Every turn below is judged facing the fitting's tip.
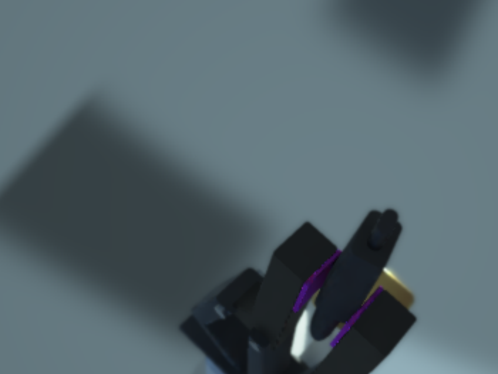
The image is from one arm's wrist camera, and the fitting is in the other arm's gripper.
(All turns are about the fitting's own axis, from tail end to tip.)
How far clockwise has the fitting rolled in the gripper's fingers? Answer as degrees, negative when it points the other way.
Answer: -16
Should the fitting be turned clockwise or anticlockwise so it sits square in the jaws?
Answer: clockwise
